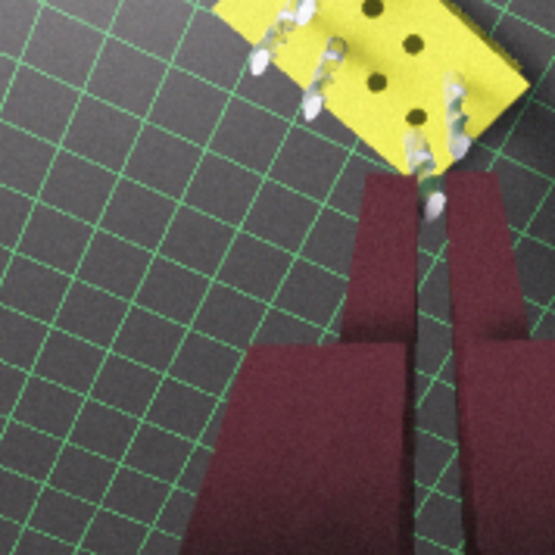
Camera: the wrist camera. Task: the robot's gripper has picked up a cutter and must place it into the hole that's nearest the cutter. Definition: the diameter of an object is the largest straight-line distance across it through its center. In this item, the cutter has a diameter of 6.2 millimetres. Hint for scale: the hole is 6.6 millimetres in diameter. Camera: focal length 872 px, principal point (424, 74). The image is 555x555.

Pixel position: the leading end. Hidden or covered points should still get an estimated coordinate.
(415, 139)

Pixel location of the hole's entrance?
(416, 118)

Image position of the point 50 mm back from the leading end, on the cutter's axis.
(426, 181)

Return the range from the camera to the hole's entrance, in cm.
25.5 cm

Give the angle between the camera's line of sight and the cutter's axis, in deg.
10°

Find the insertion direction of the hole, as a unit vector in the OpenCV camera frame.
[0.00, -0.28, 0.96]

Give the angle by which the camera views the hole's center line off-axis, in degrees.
19°

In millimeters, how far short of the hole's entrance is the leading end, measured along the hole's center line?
Hard to tell from this far: probably 7 to 33 mm. A closer look would help.

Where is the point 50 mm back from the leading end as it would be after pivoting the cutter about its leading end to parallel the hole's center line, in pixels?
(413, 224)

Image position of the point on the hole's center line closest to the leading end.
(415, 151)

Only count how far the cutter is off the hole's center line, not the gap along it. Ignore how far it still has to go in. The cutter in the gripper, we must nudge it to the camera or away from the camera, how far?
Away from the camera, 3.5 mm.

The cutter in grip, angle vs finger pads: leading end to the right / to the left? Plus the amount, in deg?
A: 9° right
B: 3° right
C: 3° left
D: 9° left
C

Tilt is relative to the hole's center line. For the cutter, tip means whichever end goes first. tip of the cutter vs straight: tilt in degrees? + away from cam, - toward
+11°

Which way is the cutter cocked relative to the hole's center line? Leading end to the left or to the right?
left

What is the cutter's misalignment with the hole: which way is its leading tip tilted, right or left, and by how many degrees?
Left, 3 degrees

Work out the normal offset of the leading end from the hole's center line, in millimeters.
3.5 mm
